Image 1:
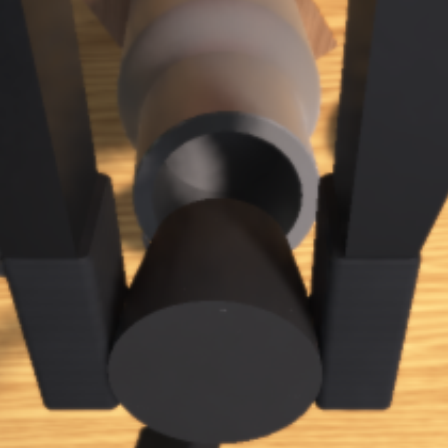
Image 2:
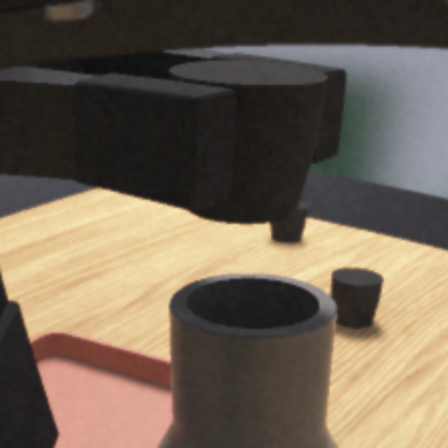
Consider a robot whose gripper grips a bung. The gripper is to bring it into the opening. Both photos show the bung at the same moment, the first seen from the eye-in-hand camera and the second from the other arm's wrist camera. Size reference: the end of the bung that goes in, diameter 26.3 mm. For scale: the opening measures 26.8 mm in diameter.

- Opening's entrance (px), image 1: [227, 201]
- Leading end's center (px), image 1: [220, 256]
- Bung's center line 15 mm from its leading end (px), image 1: [217, 323]
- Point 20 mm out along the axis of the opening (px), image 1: [232, 268]
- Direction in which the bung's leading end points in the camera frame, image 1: [0.00, -0.70, 0.72]
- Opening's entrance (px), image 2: [253, 301]
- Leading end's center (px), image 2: [240, 204]
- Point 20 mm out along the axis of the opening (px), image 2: [257, 204]
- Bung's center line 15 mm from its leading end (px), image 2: [245, 127]
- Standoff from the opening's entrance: 19.9 mm
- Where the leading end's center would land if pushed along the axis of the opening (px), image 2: [237, 301]
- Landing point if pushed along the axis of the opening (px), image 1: [216, 189]
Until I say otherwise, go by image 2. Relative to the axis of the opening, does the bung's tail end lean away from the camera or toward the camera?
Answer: Toward
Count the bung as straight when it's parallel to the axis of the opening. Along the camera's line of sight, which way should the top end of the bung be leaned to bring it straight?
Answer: Away from the camera
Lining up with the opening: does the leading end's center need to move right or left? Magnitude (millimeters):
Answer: 3.0 mm right
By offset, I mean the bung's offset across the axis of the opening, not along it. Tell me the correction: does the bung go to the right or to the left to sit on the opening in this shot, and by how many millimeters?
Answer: To the right, 3.0 millimeters
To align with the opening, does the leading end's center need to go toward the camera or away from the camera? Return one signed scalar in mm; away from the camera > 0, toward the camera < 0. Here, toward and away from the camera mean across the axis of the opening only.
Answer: 0.2
